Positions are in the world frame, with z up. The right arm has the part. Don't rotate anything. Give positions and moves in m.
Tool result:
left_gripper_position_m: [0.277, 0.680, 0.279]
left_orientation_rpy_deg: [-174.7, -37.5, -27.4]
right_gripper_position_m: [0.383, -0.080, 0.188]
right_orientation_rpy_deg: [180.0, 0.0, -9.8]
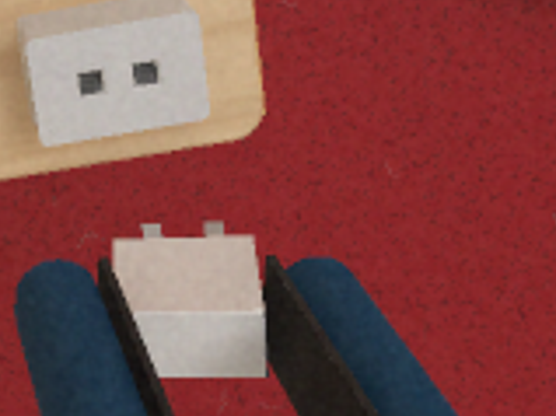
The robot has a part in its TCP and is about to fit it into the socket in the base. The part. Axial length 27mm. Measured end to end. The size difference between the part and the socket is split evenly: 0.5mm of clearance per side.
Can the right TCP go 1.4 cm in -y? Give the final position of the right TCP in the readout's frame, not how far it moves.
[0.383, -0.094, 0.188]
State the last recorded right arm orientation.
[180.0, 0.0, -9.8]
